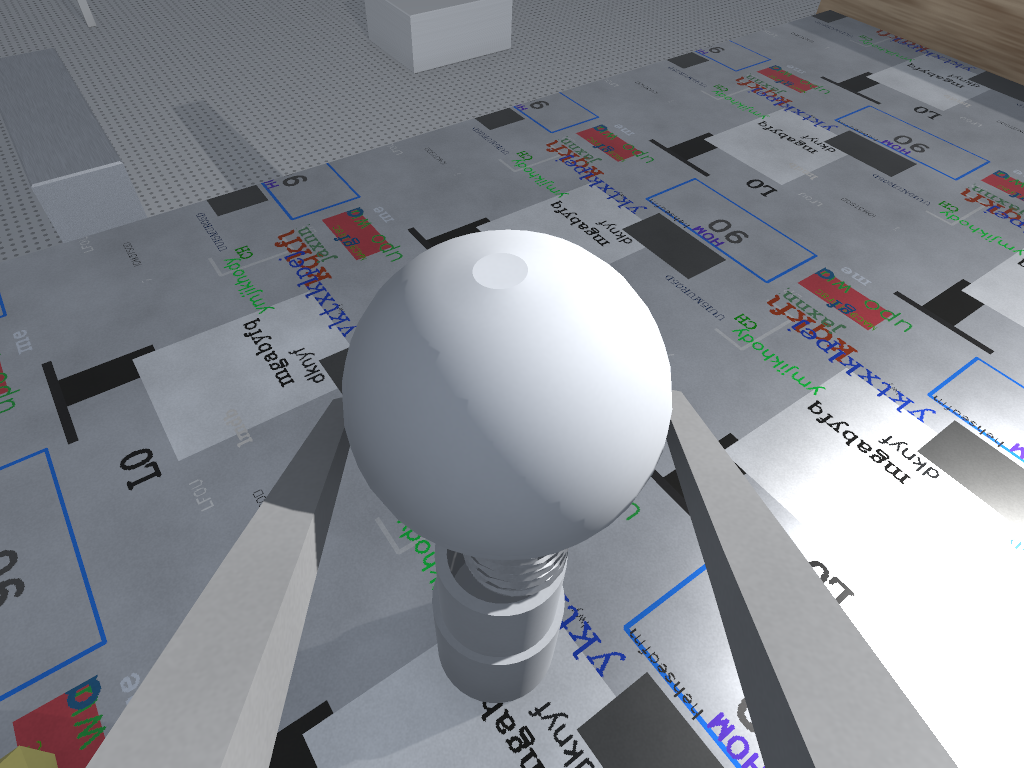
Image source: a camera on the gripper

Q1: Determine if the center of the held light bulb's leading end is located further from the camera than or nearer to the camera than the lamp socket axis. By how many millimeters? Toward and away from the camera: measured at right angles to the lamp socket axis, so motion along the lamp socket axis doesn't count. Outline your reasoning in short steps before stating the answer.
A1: Lower end at (515, 547), lamp socket at (501, 550)
Gap along the axis ≈ 1.0 mm
Pushed straight in, it lands at (515, 549)
Its miss has a component of 2.3 px further from the camera
Scale that way ≈ 3.79 px/mm
Offset = 2.3 / 3.79 = 0.6 mm
So: further, 0.6 mm

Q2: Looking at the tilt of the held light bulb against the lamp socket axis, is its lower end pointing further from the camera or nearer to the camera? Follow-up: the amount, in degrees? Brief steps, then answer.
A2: Lower end at (515, 547)
50 mm back along its center line: (508, 424)
If it were straight, that would be at (527, 420)
The difference has a component of 4.2 px nearer to the camera
At about 4.29 px/mm, that's 4.2 / 4.29 = 1.0 mm
Its top leans asin(1.0 / 50) = 1° that way, so its lower end points further from the camera
So: further, 1°

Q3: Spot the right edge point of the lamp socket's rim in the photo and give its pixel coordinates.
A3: (555, 554)

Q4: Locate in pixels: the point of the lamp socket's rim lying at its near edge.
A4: (496, 603)

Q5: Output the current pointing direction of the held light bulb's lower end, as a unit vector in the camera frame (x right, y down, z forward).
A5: [0.04, 0.65, 0.76]

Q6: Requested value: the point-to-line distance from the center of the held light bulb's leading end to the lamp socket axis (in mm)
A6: 3.5 mm
